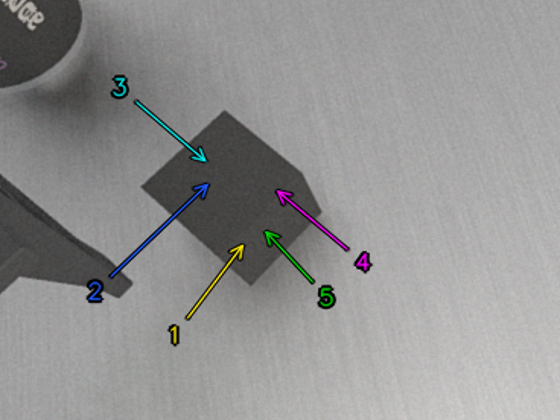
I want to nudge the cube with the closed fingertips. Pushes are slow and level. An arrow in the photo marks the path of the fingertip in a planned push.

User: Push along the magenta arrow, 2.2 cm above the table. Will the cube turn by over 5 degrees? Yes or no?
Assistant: Yes
